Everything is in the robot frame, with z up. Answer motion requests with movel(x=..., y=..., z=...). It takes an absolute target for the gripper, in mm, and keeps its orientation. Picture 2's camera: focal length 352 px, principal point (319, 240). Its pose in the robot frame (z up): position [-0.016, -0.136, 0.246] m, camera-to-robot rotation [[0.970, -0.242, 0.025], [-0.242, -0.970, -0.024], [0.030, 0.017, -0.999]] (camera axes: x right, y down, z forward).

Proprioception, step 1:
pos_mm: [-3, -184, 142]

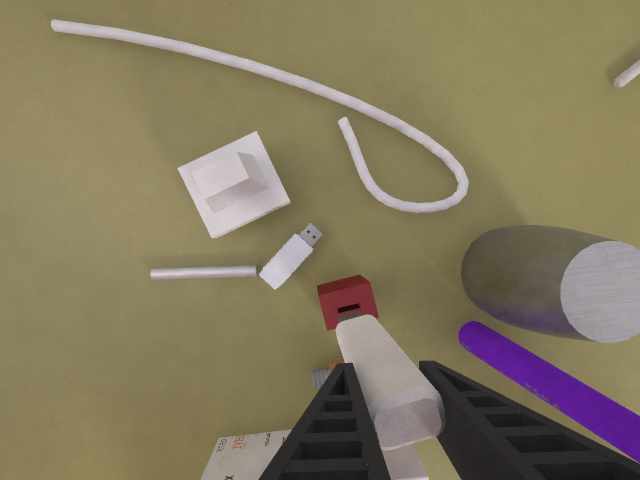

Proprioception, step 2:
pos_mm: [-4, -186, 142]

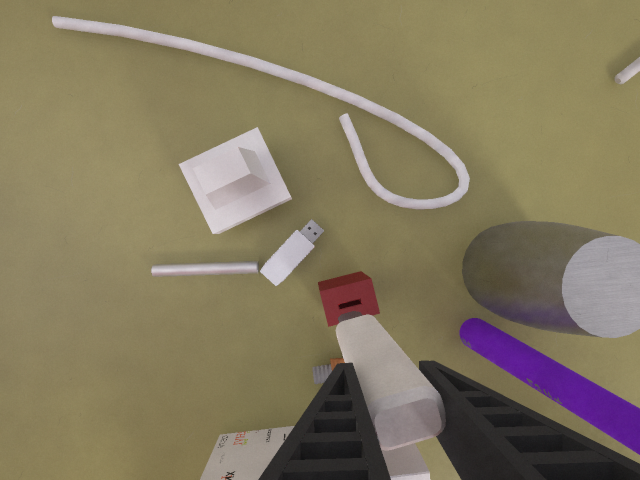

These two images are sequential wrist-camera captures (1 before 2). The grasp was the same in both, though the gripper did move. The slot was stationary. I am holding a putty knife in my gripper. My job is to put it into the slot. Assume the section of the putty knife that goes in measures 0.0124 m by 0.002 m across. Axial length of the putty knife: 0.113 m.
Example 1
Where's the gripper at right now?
[-4, -186, 142]

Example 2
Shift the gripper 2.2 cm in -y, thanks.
movel(x=-4, y=-208, z=142)

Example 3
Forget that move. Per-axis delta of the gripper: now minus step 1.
[-1, -2, 0]
